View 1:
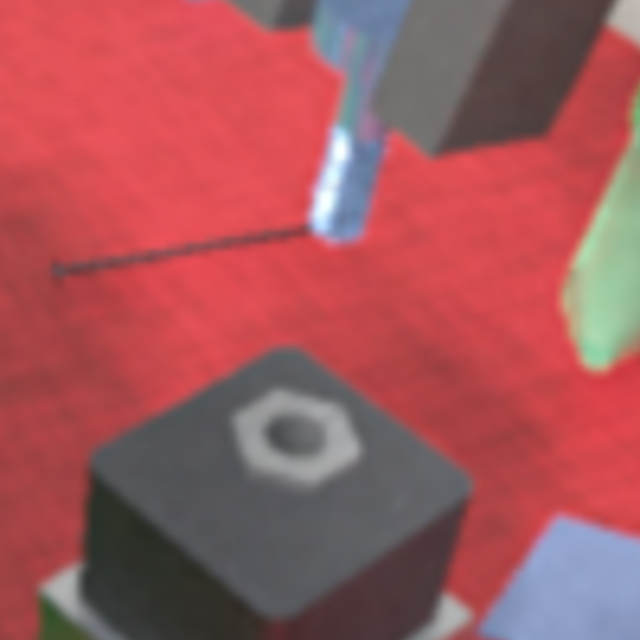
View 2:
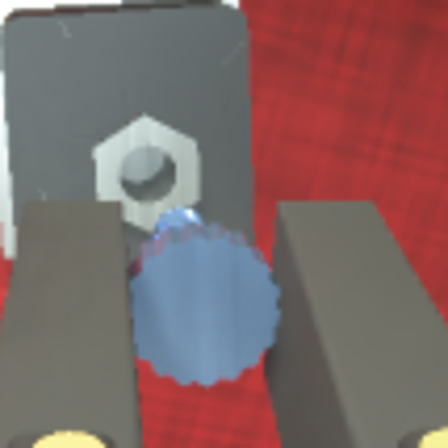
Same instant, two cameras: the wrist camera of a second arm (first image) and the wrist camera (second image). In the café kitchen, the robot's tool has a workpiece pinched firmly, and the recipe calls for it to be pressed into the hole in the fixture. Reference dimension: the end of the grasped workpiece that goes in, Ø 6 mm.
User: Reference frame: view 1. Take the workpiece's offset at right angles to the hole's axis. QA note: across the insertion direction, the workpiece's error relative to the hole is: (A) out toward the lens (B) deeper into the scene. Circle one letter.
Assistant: B
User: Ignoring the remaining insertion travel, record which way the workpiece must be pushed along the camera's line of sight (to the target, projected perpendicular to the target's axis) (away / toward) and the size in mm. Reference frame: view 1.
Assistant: Toward, 2 mm
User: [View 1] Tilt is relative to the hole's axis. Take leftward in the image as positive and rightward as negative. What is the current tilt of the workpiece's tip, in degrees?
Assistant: 3.3°
